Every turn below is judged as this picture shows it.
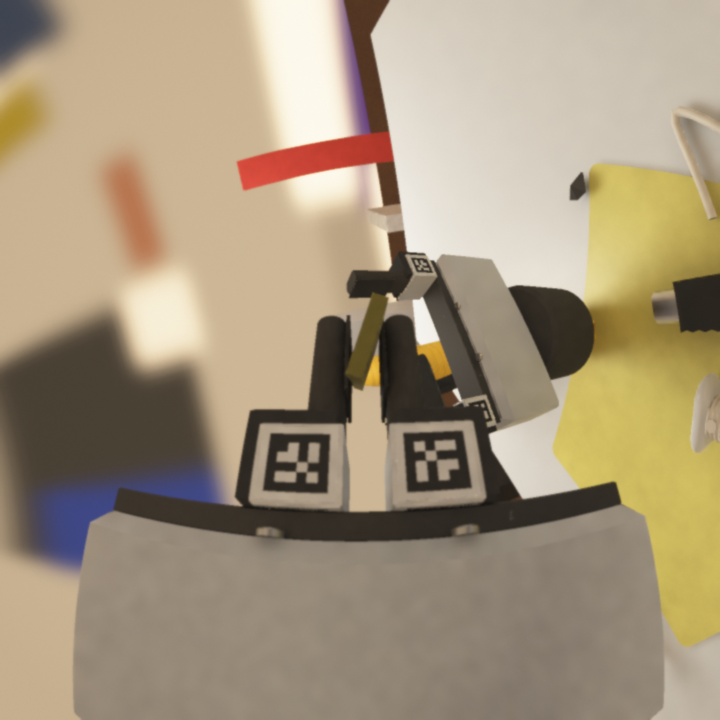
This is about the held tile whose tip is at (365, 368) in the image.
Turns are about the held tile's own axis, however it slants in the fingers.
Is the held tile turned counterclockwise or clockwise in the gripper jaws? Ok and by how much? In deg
19 degrees clockwise
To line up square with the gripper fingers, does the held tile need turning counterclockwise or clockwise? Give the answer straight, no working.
Counterclockwise
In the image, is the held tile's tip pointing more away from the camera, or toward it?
Away
